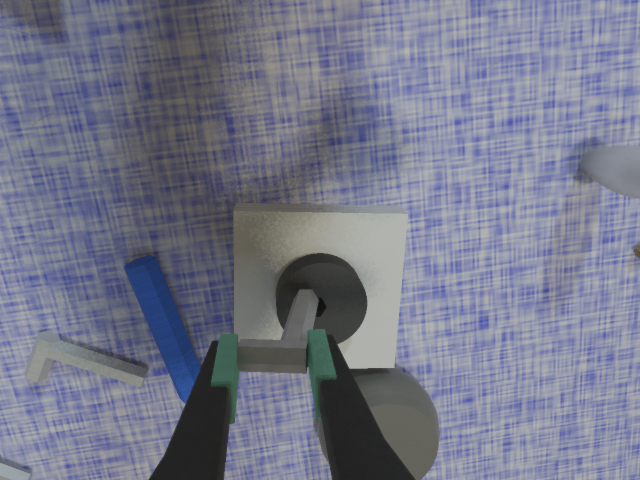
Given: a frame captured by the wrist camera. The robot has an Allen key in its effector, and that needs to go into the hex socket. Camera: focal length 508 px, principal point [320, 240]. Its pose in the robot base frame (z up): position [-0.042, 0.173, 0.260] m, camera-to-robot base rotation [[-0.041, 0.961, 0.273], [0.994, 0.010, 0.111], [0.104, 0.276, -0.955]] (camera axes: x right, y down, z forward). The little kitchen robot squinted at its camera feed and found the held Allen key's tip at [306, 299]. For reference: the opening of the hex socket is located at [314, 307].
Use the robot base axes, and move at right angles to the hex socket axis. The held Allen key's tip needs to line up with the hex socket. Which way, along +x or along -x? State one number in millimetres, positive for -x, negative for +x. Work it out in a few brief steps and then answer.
Move right ≈ 2.5 mm, along [-0.23, 0.97, 0.00]
Move farther from the camera ≈ 7.2 mm, along [0.97, 0.23, 0.00]
x: 2.5 × -0.23 + 7.2 × 0.97 = 6.4 mm
So: -6.4
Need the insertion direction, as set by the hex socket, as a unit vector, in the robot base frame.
[0.00, 0.00, -1.00]
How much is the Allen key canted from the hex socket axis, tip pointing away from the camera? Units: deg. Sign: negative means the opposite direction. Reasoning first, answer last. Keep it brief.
Tip at [306, 299]
30 mm back along its center line: [296, 335]
If it were straight, that would be at [313, 335]
The difference has a component of 3.1 px closer to the camera
At about 2.82 px/mm, that's 3.1 / 2.82 = 1.1 mm
Its back end leans asin(1.1 / 30) = 2° that way, so its tip points farther from the camera
So: +2
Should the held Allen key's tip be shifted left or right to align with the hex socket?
Right
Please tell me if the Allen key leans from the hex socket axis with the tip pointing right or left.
Right
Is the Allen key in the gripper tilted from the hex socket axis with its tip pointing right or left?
Right
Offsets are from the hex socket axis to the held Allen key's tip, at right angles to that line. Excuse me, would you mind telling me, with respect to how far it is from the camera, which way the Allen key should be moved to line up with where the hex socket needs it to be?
Farther from the camera
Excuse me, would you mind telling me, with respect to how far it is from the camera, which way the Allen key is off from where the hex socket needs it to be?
Too near the camera
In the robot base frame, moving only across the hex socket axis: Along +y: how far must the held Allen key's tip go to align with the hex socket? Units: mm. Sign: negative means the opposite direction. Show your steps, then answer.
Move right ≈ 2.5 mm, along [-0.23, 0.97, 0.00]
Move farther from the camera ≈ 7.2 mm, along [0.97, 0.23, 0.00]
y: 2.5 × 0.97 + 7.2 × 0.23 = 4.1 mm
So: +4.1
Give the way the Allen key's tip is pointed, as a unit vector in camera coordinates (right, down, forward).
[0.08, -0.27, 0.96]
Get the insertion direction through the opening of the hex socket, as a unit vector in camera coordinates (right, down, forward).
[-0.10, -0.28, 0.96]
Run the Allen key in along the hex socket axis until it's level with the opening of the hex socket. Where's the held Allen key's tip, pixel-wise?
[304, 292]
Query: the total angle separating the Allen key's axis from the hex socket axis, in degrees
10°
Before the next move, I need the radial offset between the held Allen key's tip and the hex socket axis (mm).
7.7 mm
